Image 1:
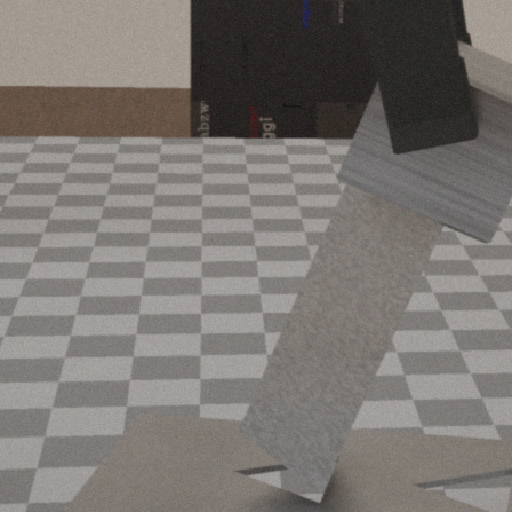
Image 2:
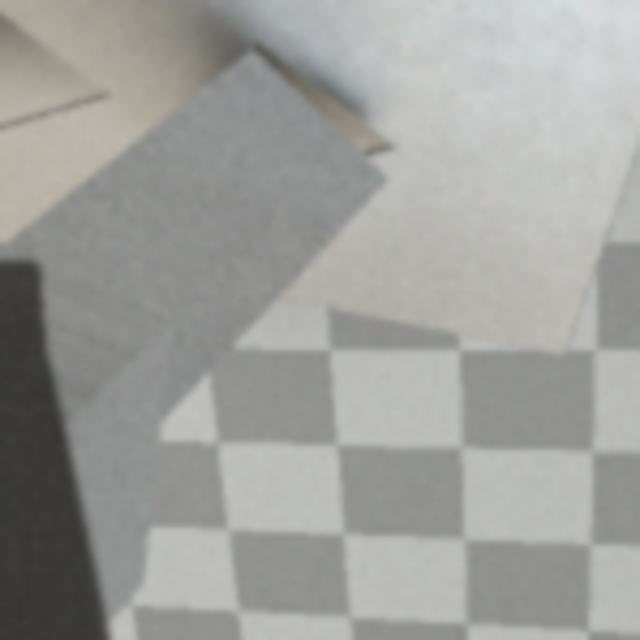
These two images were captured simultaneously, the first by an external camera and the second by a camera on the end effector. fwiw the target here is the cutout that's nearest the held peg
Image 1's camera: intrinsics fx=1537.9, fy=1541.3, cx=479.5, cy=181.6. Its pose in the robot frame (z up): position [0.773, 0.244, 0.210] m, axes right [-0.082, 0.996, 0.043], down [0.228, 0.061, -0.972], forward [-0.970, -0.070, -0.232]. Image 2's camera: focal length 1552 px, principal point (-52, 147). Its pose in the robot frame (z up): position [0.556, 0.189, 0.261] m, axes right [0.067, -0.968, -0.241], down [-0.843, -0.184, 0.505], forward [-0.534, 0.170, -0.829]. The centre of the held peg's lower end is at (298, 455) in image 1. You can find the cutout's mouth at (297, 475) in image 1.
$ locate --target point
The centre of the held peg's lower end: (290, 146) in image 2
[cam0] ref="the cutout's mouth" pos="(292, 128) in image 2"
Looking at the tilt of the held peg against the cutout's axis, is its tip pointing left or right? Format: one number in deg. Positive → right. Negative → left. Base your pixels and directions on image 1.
-21.0

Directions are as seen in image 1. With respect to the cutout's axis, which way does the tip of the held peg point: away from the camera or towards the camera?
Away
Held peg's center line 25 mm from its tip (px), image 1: (338, 366)
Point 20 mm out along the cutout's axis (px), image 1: (299, 396)
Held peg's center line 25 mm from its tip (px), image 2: (211, 218)
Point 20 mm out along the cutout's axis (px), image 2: (283, 200)
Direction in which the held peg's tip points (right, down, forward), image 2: [0.58, -0.38, 0.72]
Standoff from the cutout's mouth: 5 mm
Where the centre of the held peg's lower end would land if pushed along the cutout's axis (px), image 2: (292, 128)
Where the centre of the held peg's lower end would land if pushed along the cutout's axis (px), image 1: (298, 475)

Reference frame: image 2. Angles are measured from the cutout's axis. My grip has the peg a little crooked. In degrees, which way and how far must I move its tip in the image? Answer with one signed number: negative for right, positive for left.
21.4°

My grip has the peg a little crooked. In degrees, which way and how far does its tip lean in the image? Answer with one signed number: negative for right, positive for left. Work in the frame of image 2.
-21.4°

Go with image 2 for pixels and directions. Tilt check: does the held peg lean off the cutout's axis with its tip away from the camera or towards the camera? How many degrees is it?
3.2° away

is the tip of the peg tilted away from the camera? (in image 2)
yes
